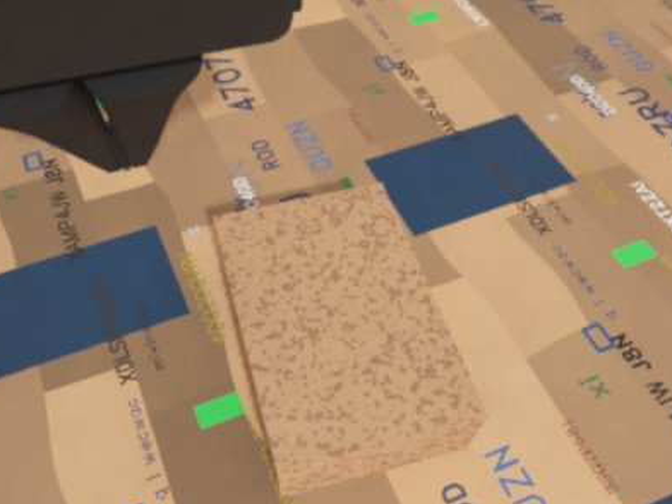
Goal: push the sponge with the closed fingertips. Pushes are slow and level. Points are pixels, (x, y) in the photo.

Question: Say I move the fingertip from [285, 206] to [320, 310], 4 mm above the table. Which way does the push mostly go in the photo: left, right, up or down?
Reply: down

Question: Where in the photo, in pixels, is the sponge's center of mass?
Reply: [335, 329]

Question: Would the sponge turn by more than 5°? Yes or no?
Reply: No
